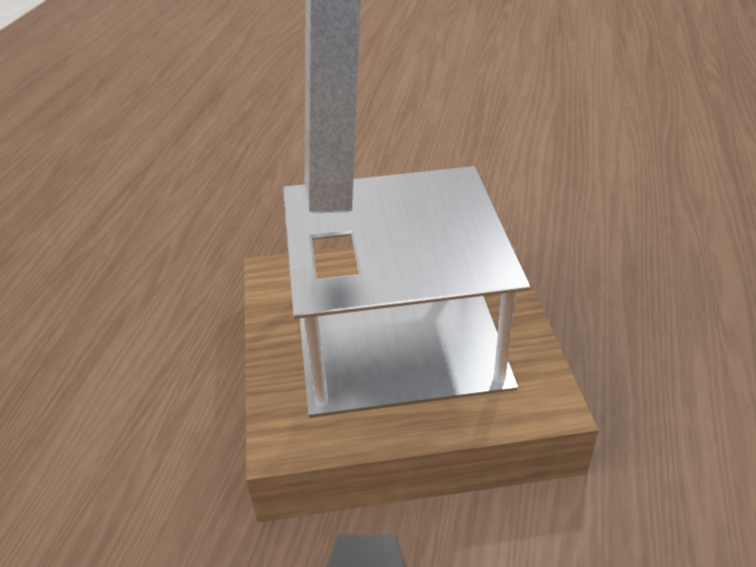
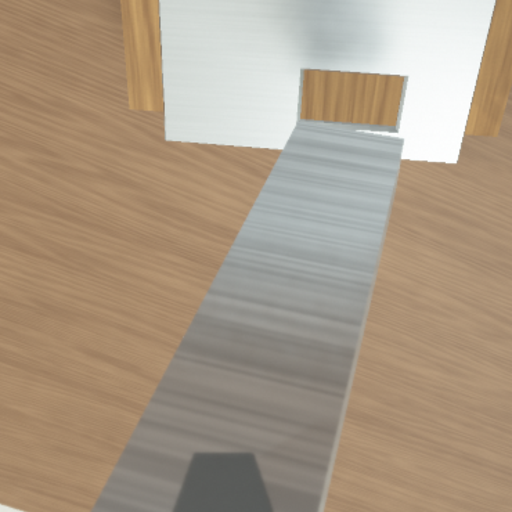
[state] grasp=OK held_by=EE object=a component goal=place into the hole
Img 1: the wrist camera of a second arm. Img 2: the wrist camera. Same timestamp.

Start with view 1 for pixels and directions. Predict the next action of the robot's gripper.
Tilt the component's back end 6 degrees to the left and 10 degrees nearer to the camera, pivoting on its tip. Shift the component 0.06 cm to the right and 0.07 cm nearer to the camera. Then push it straight in.
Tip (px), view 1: (327, 199)
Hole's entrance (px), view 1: (334, 254)
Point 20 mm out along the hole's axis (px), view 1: (330, 208)
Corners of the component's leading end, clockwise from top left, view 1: (308, 187), (341, 187), (348, 212), (312, 213)
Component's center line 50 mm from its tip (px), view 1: (330, 49)
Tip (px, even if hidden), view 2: (347, 155)
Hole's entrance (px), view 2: (350, 101)
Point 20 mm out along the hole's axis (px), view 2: (350, 145)
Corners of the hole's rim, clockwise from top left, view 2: (303, 71), (404, 78), (395, 130), (299, 122)
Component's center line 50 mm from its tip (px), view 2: (301, 282)
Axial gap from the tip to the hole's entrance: 2.33 cm
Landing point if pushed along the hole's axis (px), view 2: (347, 103)
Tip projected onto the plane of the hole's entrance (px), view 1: (332, 253)
